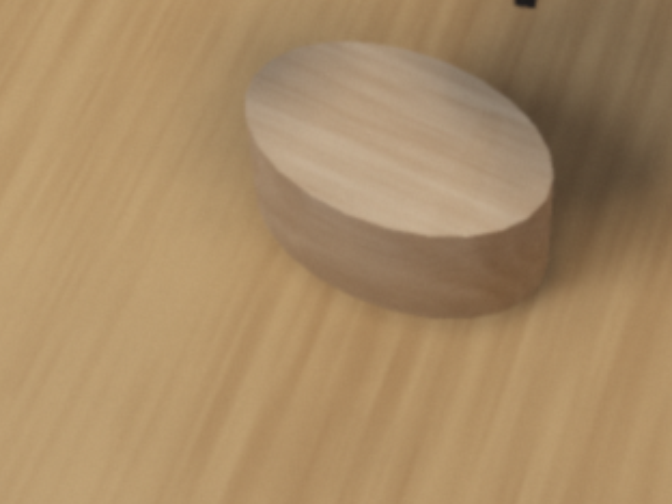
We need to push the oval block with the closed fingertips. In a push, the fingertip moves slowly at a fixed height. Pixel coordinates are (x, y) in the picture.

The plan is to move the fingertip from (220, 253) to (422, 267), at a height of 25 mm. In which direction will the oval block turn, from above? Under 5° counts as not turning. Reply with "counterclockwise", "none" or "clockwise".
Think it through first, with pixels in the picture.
In the picture, it goes mostly right.
The center of mass is at (398, 179). Projected to the push's height, it's at (398, 172).
The push's line passes below the center of mass.
Pushing right, below the center of mass, turns it counterclockwise.
Answer: counterclockwise
